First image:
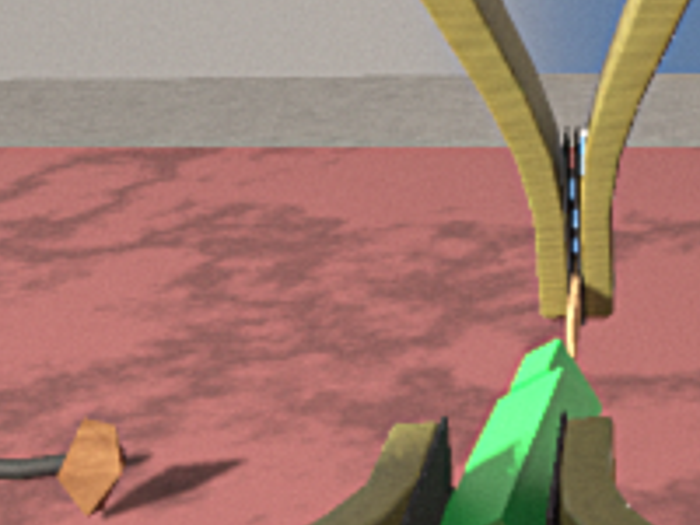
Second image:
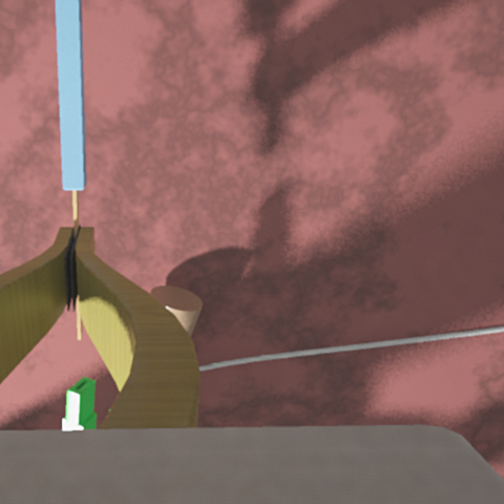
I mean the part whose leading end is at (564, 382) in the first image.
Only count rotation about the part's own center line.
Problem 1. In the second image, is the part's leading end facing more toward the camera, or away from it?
toward
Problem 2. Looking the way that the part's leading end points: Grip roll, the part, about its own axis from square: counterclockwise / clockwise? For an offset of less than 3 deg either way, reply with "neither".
counterclockwise
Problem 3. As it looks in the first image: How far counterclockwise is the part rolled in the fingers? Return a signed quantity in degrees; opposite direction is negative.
+28
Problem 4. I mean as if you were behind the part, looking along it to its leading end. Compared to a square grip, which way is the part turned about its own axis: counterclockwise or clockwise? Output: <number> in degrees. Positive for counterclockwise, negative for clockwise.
+28
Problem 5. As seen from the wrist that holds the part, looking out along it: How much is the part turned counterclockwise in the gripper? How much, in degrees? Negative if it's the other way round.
+28
